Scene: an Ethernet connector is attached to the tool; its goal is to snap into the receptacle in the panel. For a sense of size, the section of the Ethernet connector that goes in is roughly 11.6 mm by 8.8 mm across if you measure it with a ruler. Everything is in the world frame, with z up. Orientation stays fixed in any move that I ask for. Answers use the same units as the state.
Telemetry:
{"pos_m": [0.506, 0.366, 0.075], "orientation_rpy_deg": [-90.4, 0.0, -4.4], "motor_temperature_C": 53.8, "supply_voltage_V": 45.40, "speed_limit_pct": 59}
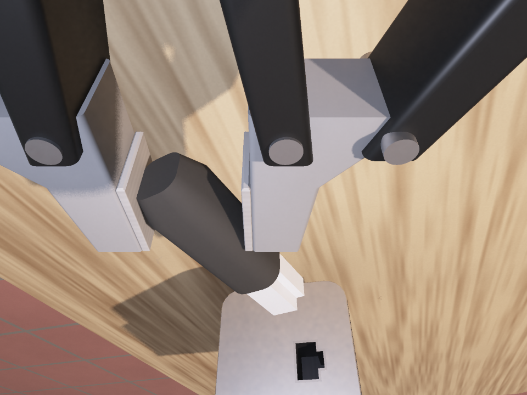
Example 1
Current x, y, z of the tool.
[0.506, 0.366, 0.075]
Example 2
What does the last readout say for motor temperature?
53.8 C
